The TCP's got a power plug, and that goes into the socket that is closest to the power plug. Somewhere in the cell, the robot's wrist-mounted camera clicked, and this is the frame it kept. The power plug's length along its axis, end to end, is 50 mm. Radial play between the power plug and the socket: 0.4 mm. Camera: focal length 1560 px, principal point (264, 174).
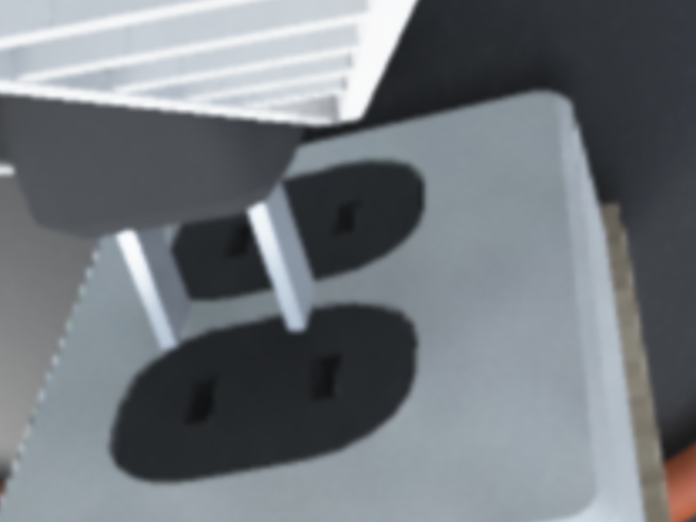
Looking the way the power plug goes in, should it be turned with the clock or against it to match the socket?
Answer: Against it
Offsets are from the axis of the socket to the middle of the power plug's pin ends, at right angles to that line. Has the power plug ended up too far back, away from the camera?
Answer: No
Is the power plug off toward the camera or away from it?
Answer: toward
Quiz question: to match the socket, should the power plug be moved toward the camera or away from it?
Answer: Away from it
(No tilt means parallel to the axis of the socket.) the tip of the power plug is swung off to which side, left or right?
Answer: left
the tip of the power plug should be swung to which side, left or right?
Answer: right
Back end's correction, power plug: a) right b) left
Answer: b
